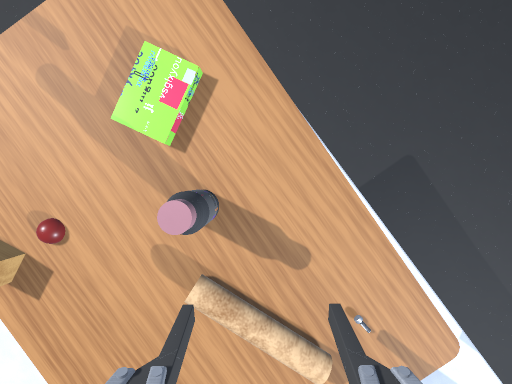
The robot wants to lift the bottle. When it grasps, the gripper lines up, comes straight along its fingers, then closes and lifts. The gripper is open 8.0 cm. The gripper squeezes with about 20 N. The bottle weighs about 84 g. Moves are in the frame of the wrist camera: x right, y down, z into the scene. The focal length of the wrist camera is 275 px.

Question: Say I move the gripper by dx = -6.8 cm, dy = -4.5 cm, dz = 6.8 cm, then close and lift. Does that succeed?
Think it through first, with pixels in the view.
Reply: Open fingertips: [131, 224] and [226, 223]
Their height above the table: 9.7 cm
Way in: clear.
The fingers overlap it by 1.2 cm from their tips.
Width at the pads: 2.7 cm
Once gripped, the pads press on it about 5° from head-on.
Weight: about 84 g
Center of mass: [192, 210]
The pads can hold that.
Answer: Yes.
